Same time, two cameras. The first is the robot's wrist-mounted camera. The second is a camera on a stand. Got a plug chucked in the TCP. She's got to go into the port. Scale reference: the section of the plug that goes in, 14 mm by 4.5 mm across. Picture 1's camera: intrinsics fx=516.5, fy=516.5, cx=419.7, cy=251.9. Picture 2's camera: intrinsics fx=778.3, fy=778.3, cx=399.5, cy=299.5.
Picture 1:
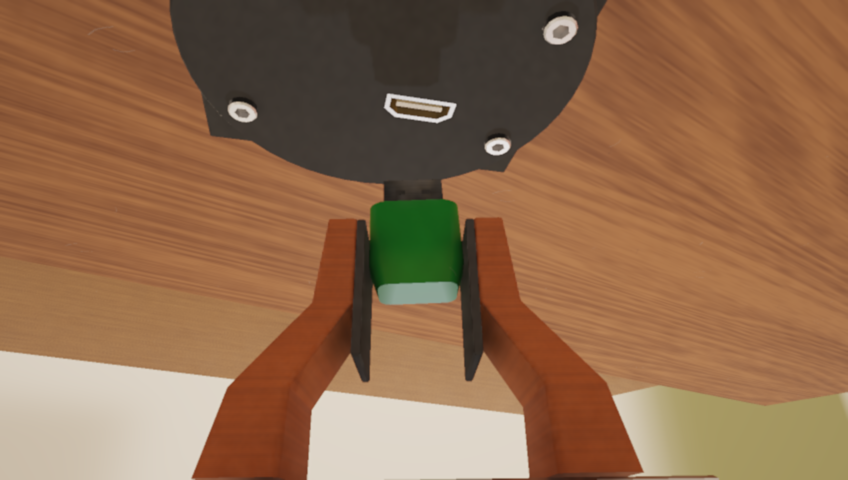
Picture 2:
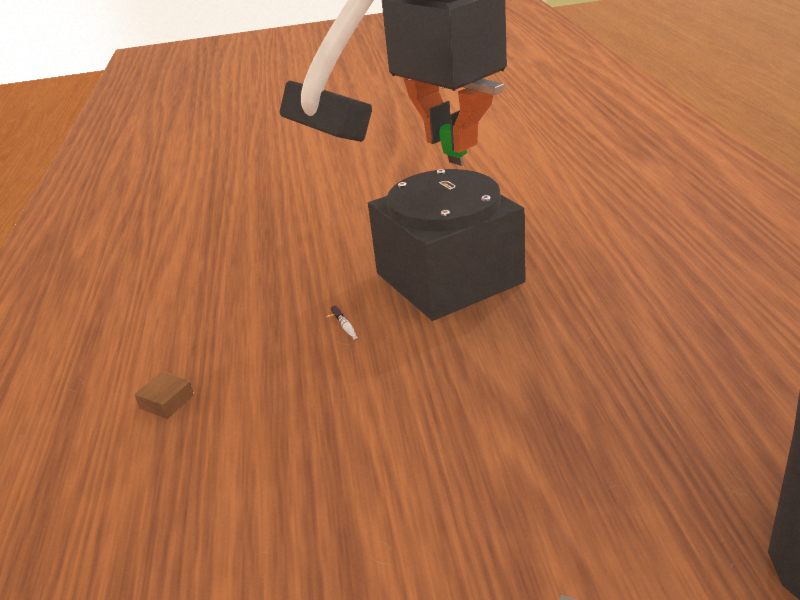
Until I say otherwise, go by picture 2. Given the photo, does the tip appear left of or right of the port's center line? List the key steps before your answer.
Tip at (457, 163), port at (448, 184)
Gap along the axis ≈ 15.4 mm
Pushed straight in, it lands at (458, 180)
Its miss has a component of 10.6 px right
Scale that way ≈ 1.25 px/mm
Offset = 10.6 / 1.25 = 8.5 mm
Answer: right

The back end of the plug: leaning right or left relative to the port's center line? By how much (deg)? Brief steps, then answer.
Tip at (457, 163)
30 mm back along its center line: (450, 129)
If it were straight, that would be at (455, 127)
The difference has a component of 5.0 px left
At about 1.3 px/mm, that's 5.0 / 1.3 = 3.8 mm
Its back end leans asin(3.8 / 30) = 7° that way, so its tip points right
Answer: left, 7°

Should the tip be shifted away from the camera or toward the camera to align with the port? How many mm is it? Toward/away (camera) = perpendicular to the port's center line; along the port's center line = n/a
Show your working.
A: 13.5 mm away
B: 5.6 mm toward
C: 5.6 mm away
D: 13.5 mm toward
Picture 2: tip at (457, 163), port at (448, 184)
Picture 1: tip at (412, 185), port at (419, 109)
Let g be the gap along the axis, d the offset away from picture 2's camera, and s the offset to the right in picture 2
s ≈ 8.4 mm
In picture 2 it looks 16.3 mm out along the axis: 0.91 g + 0.43 d = 16.3
In picture 1 it looks -1.9 mm across the axis (right is positive): 0.71 d - 0.7 s = -1.9
Solving: g = 15.3 mm, d = 5.6 mm
Answer: B

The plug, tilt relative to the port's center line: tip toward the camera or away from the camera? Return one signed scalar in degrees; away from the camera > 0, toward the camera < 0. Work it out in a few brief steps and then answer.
If it were straight, the plug would be seen about 66° from end-on
It's seen about 62° from end-on
Its back end leans 66 - 62 = 4° toward the camera, so its tip points away from the camera
Answer: 4

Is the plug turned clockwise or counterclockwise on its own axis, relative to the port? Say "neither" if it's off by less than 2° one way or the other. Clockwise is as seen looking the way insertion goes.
counterclockwise

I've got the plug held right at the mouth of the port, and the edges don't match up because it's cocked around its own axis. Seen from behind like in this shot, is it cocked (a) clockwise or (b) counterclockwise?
b

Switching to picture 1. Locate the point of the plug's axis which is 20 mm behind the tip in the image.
(415, 251)

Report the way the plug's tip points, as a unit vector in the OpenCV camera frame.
[-0.04, -0.81, 0.59]

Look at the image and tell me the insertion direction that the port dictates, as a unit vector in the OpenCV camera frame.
[-0.01, -0.89, 0.46]

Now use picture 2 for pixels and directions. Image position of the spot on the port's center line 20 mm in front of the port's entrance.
(446, 161)

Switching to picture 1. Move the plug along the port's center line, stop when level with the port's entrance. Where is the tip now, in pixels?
(412, 136)

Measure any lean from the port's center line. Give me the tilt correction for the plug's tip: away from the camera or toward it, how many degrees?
Toward the camera, 8°
